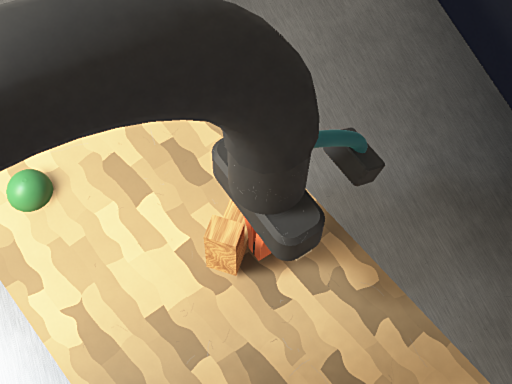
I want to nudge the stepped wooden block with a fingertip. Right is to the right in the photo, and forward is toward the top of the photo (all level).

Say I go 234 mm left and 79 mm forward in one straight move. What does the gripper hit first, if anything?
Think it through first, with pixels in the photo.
Path of the gripper's tip: (262, 248) to (36, 176)
Height above the table: 10 mm to 10 mm
After 3 mm, a finger hits the stepped wooden block at (245, 243).
Answer: The stepped wooden block
